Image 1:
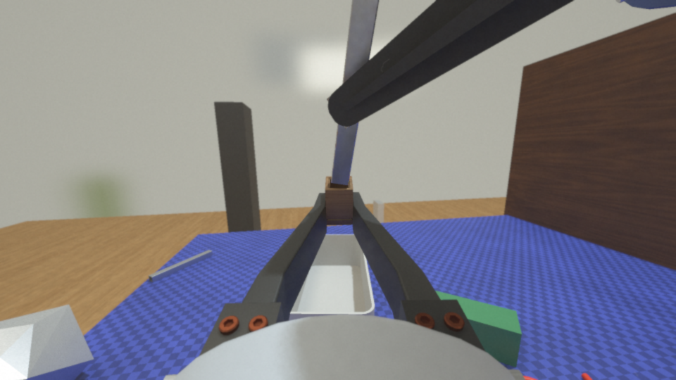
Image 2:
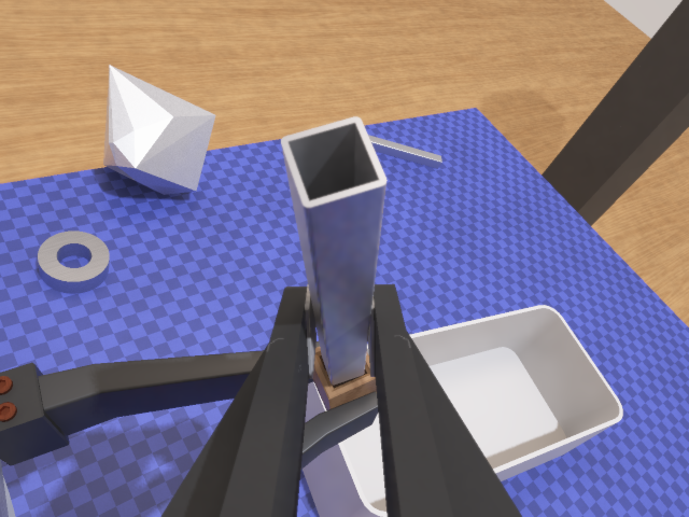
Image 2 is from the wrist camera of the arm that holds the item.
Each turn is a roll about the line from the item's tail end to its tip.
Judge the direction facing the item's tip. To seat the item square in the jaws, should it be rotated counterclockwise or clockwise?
counterclockwise

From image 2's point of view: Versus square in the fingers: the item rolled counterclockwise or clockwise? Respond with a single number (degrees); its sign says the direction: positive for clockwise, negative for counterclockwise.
-18

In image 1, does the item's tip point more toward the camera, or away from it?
away
